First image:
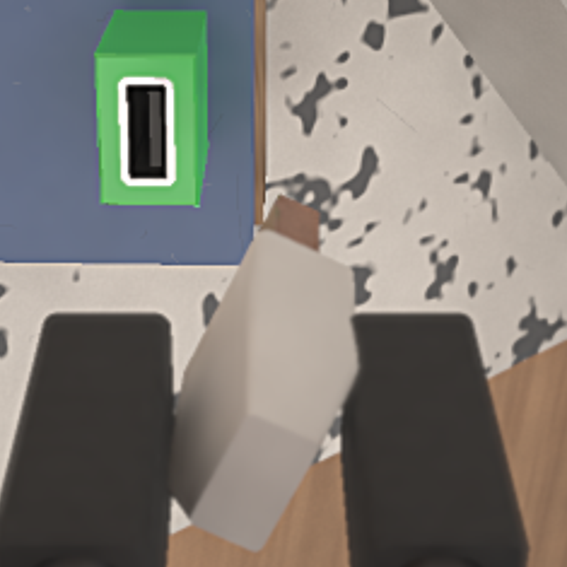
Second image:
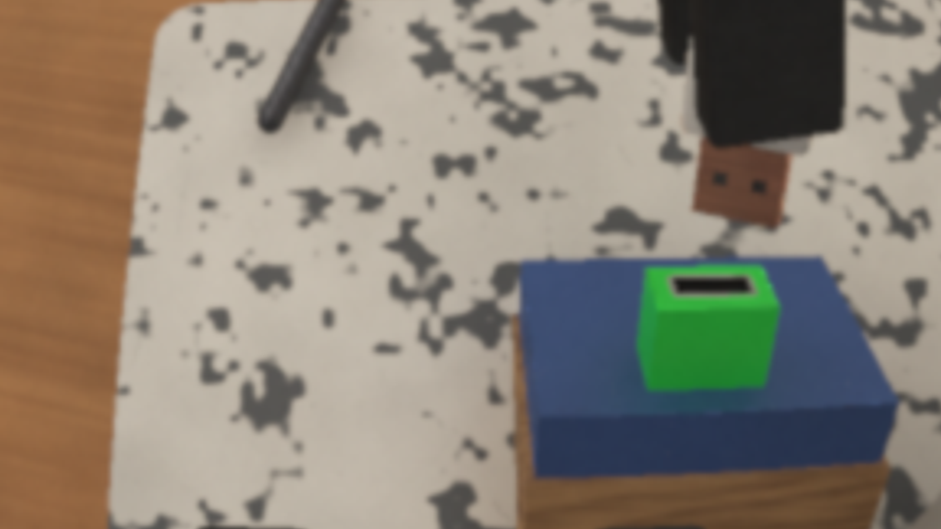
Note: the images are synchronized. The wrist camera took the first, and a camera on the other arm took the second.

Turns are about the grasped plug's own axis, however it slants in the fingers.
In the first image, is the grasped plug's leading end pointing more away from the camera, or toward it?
Away
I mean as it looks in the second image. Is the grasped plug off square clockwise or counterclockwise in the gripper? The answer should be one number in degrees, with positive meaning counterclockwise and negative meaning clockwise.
-25.2
